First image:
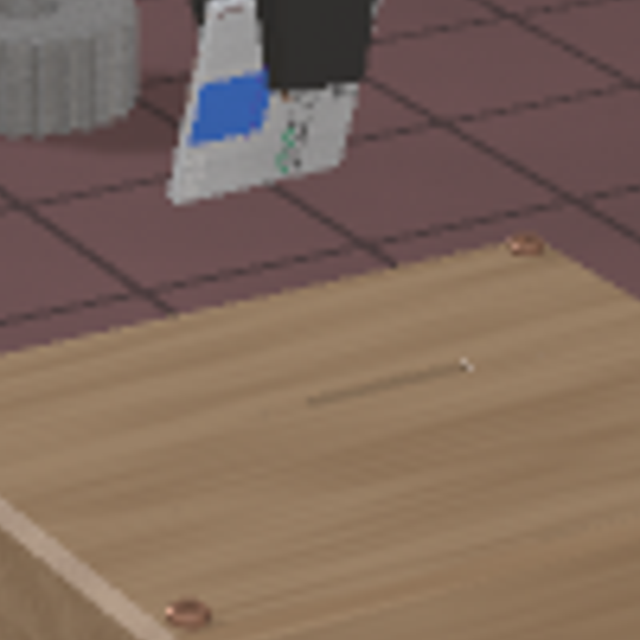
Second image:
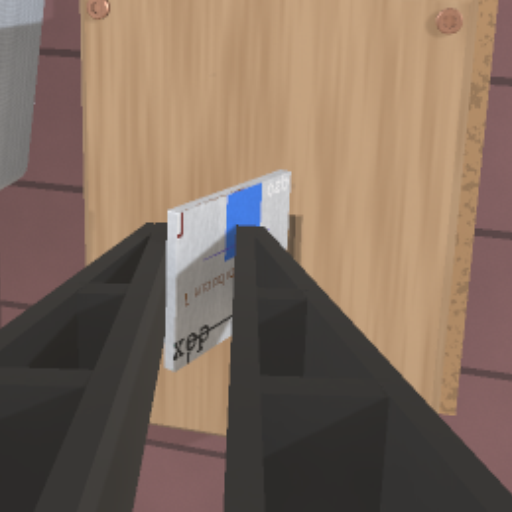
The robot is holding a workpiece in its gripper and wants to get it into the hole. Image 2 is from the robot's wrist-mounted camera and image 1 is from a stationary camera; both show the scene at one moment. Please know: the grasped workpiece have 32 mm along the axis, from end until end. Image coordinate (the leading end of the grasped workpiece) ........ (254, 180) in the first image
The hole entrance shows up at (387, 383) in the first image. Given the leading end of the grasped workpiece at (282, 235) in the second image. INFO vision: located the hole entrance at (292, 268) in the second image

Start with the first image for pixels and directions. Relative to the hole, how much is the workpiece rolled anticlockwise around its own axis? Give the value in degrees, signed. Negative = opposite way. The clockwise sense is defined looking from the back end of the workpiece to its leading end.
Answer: 0

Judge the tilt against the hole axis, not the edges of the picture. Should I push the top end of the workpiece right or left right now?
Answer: Left

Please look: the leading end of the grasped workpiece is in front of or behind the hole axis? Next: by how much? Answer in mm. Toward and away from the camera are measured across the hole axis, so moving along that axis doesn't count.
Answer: 8.9 mm in front

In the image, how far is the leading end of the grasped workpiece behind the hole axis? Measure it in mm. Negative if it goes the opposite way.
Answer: -8.9

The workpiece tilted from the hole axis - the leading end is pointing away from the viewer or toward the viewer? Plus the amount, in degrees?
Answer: 19 deg away

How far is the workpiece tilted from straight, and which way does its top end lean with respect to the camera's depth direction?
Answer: 19 degrees, top end toward the camera
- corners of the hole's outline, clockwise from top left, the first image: (300, 398), (460, 360), (472, 368), (312, 406)
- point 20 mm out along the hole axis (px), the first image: (391, 241)
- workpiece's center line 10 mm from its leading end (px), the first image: (267, 121)
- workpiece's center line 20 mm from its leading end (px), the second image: (218, 268)
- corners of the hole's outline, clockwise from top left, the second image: (288, 215), (301, 216), (296, 320), (284, 318)
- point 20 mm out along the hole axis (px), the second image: (278, 307)
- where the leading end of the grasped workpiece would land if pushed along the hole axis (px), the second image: (305, 185)
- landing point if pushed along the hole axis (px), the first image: (250, 408)
